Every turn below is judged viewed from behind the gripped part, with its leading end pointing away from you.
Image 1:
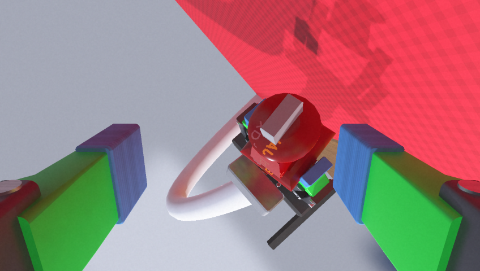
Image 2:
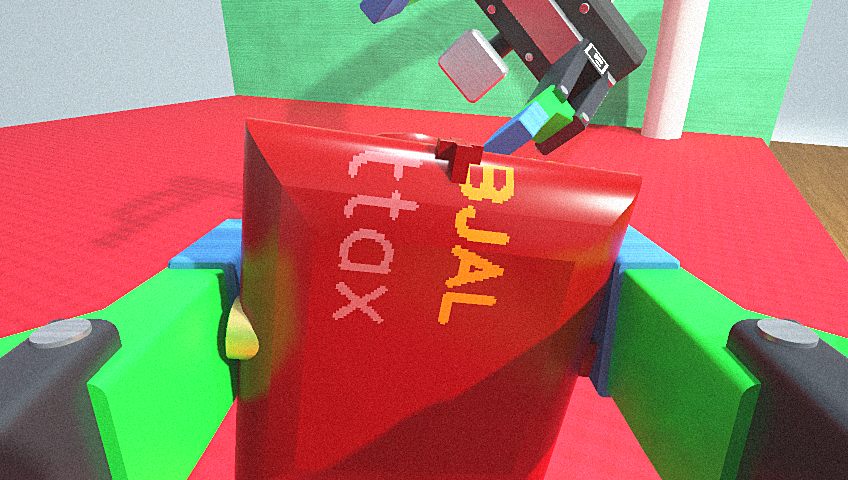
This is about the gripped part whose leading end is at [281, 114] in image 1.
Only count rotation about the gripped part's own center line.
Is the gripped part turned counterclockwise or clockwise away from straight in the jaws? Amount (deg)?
9.3° clockwise

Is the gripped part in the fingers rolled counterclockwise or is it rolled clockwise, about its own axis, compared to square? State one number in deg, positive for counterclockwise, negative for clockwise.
-9.3
